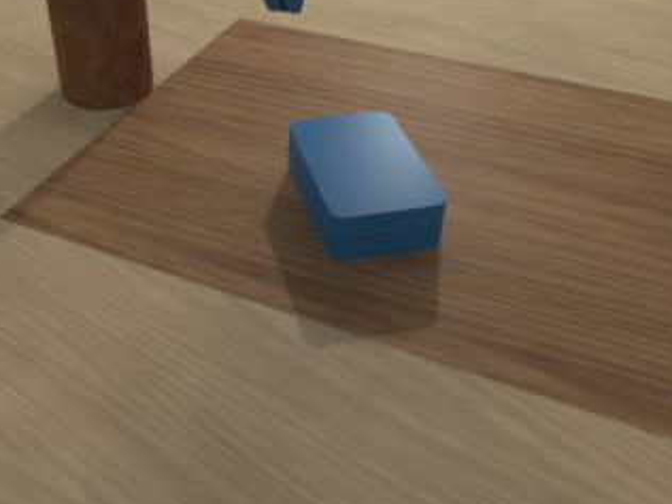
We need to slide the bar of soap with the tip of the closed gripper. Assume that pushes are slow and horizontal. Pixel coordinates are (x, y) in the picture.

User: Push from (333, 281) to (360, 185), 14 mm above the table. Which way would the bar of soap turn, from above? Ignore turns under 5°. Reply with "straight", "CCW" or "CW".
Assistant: straight
